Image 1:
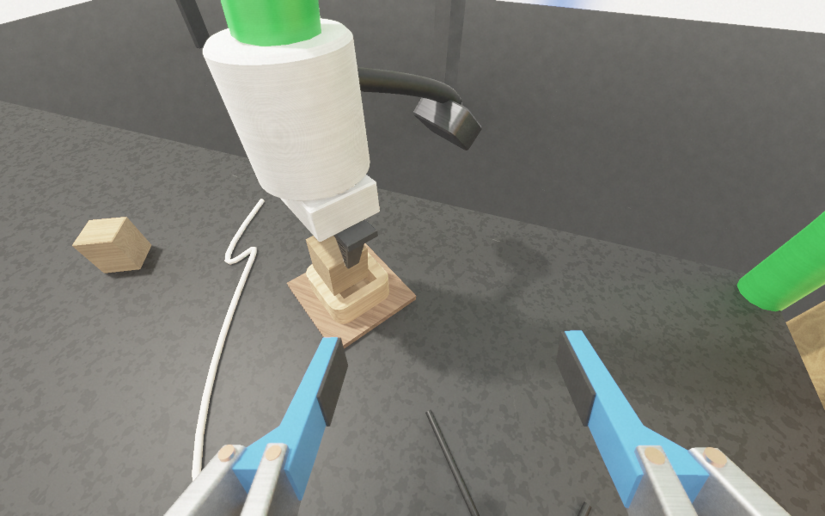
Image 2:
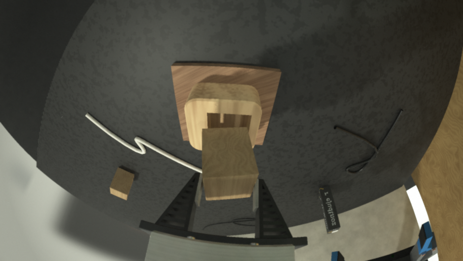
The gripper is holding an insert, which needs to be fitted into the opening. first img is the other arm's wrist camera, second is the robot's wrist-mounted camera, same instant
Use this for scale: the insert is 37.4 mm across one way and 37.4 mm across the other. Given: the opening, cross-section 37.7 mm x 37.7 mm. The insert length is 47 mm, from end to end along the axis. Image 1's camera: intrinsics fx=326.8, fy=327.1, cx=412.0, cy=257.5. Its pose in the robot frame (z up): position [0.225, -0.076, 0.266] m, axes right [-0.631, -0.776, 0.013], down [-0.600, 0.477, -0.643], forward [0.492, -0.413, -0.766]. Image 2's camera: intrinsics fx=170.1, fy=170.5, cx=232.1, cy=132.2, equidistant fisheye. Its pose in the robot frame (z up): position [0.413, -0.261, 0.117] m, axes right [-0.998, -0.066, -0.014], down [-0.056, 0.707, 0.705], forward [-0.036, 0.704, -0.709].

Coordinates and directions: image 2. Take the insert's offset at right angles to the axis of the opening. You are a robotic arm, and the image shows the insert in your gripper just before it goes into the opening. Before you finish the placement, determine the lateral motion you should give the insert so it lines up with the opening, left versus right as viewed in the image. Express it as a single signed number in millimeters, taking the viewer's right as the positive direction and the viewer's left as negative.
+3 mm

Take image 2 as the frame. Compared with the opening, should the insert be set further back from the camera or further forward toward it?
Further forward

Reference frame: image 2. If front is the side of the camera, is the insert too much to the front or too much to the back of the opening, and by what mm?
Too much to the back, 7 mm.
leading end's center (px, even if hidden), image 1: [341, 272]
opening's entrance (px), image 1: [350, 276]
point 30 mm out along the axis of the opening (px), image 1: [346, 256]
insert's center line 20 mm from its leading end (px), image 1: [339, 261]
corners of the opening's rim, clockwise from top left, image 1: [323, 273], [356, 255], [377, 278], [343, 298]
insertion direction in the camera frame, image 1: [-0.01, 0.64, 0.77]
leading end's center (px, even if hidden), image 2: [224, 142]
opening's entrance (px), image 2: [228, 130]
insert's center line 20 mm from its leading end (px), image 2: [226, 160]
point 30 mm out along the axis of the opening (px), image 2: [227, 156]
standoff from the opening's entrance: 9 mm
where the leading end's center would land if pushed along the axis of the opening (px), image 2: [224, 135]
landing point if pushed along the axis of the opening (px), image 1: [342, 277]

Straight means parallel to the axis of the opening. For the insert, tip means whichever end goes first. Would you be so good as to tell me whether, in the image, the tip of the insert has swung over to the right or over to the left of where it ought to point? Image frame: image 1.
It has swung 3° over to the left.

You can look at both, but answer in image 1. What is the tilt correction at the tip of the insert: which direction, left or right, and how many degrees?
Right, 3°

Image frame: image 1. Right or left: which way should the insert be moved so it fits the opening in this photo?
right

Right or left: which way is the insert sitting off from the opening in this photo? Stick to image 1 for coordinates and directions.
left
